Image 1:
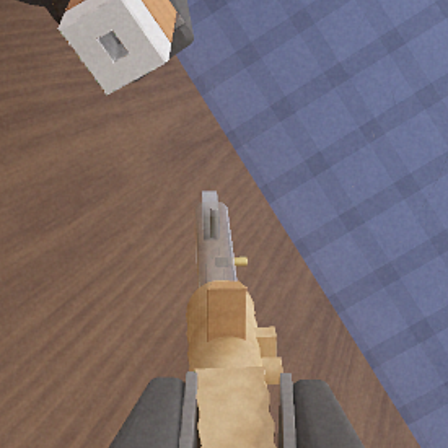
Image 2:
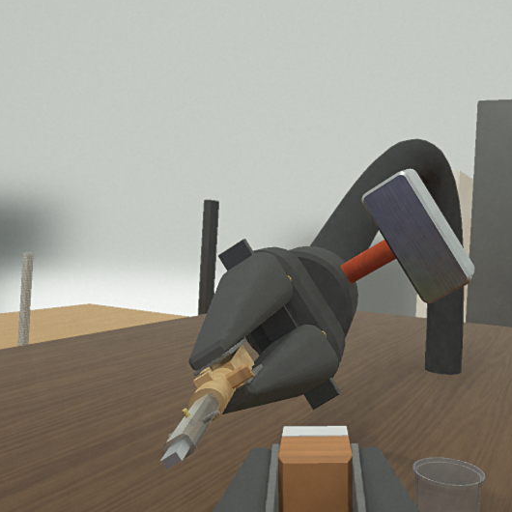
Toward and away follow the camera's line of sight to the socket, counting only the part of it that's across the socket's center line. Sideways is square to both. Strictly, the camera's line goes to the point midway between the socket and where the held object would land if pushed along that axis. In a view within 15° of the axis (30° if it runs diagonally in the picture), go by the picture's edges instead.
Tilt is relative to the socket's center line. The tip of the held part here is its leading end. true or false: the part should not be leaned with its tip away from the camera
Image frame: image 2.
true
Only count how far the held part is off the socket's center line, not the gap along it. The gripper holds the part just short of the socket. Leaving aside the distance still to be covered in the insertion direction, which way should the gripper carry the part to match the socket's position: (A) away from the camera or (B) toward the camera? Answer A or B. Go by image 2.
B
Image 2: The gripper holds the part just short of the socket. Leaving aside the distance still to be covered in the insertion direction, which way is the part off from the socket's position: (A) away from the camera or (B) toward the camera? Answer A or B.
A
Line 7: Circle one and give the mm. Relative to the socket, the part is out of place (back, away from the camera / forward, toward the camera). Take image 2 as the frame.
Back, away from the camera, 14 mm
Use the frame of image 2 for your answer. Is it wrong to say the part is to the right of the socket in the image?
Yes
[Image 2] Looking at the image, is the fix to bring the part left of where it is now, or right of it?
The fix is to bring it right.
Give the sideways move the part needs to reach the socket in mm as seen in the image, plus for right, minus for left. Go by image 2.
+32 mm
